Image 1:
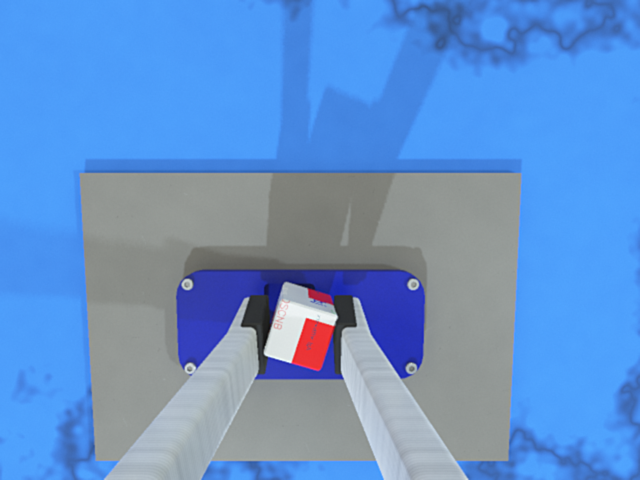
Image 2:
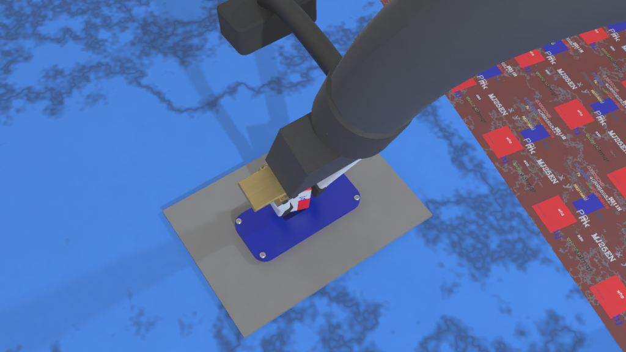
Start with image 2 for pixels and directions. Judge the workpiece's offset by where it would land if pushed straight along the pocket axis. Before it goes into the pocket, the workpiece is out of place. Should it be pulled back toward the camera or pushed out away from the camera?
Pulled back
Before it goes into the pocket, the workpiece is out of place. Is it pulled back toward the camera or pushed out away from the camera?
Pushed out
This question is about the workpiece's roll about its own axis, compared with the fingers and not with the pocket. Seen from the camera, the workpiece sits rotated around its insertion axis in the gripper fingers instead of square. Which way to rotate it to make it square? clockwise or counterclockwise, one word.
counterclockwise
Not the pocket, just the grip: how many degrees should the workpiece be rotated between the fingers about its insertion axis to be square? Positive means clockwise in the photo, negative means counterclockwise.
-17.9°
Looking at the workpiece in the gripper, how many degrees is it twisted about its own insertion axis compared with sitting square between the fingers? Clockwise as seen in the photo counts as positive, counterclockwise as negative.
17.9°
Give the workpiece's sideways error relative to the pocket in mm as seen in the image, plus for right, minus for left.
+4 mm
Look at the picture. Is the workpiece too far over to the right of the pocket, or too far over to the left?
right
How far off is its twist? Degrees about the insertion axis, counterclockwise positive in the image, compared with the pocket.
-17.9
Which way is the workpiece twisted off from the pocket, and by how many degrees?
Clockwise, 17.9°
